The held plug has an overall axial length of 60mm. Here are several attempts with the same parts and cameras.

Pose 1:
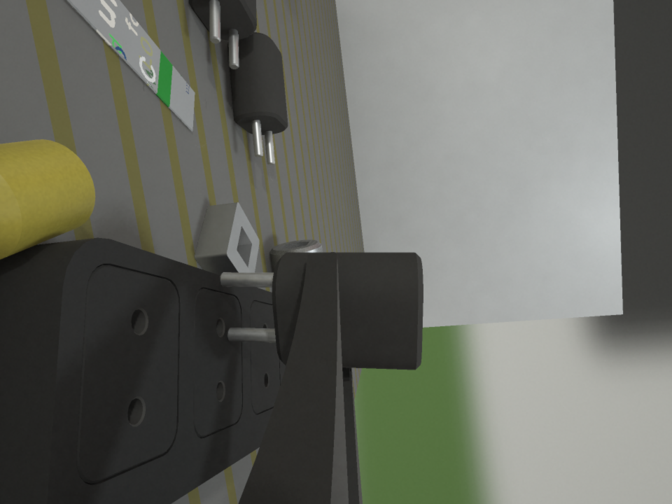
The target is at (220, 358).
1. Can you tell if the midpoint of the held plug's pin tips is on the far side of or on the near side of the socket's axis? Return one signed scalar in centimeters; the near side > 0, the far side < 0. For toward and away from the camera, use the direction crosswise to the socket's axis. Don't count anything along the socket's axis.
-0.12
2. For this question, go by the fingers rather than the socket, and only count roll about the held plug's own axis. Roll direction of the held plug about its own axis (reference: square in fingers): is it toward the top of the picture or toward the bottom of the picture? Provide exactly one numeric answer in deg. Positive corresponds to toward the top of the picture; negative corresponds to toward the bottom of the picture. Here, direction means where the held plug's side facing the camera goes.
+28.1
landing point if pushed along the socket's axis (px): (221, 307)
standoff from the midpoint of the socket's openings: 0.14 cm

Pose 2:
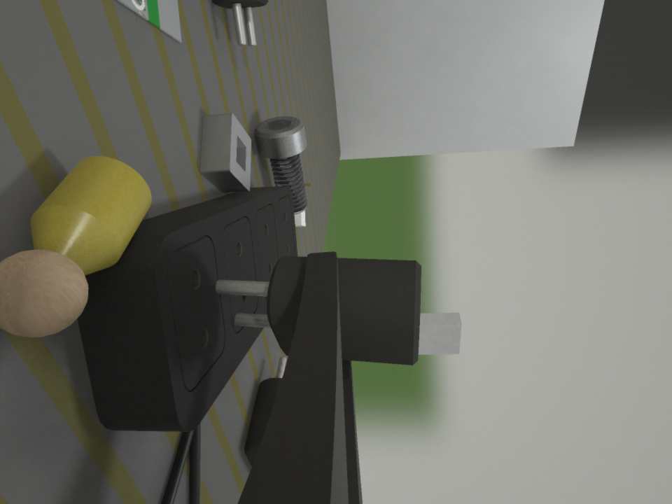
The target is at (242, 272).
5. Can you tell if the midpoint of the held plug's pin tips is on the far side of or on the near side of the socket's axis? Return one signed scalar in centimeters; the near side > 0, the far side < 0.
+3.18
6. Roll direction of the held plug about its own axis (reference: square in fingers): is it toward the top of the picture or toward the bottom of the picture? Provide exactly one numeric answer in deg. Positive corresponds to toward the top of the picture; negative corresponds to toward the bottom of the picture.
-3.7
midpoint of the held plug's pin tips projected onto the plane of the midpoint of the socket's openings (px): (209, 304)
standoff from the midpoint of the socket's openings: 0.58 cm

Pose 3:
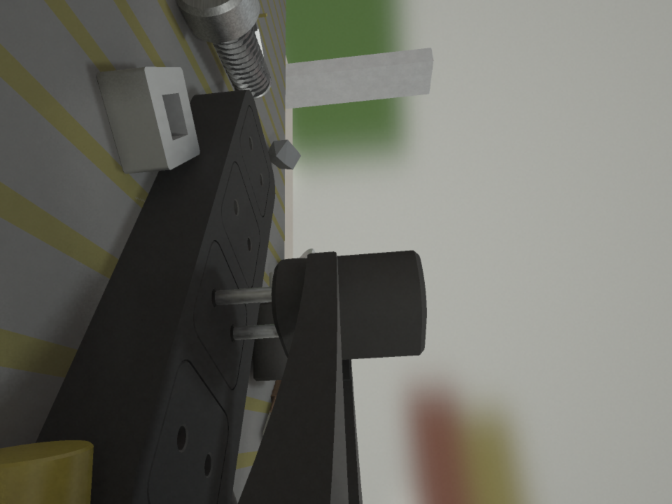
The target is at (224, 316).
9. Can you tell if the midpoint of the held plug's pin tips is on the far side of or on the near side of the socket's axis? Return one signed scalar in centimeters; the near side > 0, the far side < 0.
0.00
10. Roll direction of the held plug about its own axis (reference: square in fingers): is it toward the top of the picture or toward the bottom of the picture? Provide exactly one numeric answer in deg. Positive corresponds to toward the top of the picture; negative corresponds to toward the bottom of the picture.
0.0
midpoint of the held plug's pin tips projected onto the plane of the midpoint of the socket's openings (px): (224, 316)
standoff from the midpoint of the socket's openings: 0.02 cm

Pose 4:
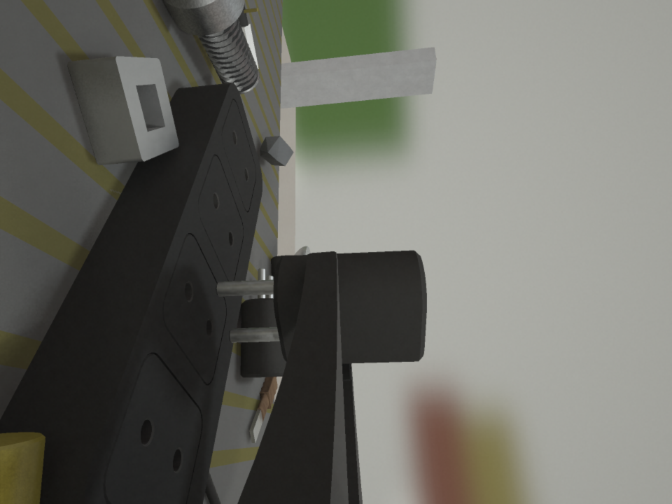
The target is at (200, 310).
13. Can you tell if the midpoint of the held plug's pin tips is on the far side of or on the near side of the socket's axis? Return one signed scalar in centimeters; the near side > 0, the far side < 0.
-0.17
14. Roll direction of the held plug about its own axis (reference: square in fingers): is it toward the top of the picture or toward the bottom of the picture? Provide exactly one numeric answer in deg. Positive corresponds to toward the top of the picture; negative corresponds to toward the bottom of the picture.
+13.2
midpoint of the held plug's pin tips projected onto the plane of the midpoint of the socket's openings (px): (202, 314)
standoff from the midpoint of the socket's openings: 0.69 cm

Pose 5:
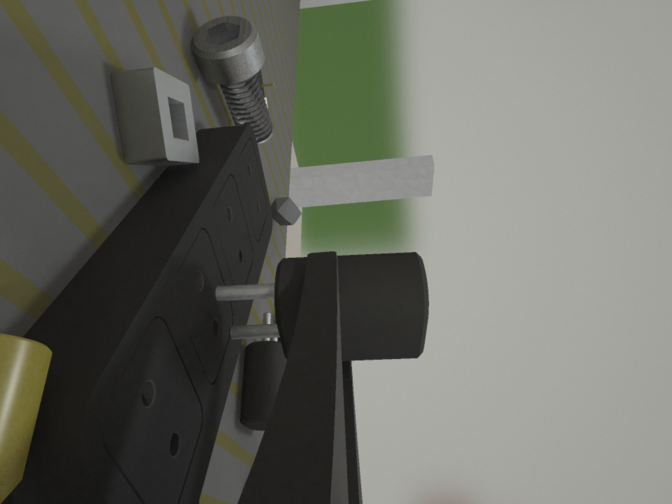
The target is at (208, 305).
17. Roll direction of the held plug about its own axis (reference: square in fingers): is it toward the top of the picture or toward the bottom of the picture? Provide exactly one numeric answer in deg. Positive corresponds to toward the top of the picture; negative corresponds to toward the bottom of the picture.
+3.3
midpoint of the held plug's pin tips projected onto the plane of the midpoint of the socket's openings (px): (208, 315)
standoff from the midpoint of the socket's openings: 0.46 cm
